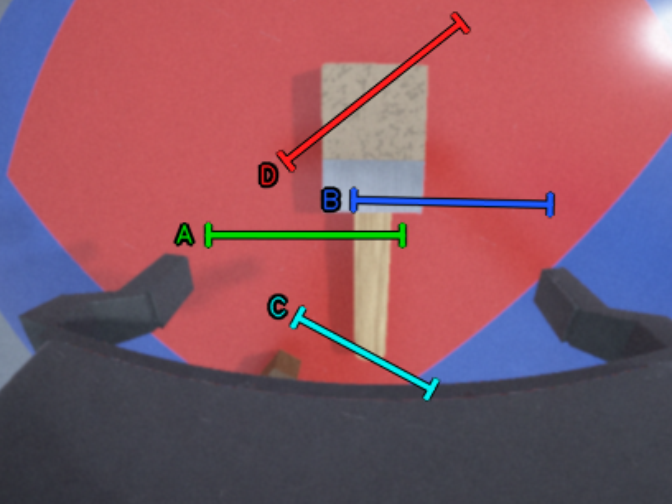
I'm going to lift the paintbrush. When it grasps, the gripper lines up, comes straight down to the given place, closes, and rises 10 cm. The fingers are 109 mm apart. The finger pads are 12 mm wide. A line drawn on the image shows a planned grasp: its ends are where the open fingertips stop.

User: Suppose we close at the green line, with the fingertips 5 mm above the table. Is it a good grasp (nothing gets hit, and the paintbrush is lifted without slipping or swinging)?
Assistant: Yes
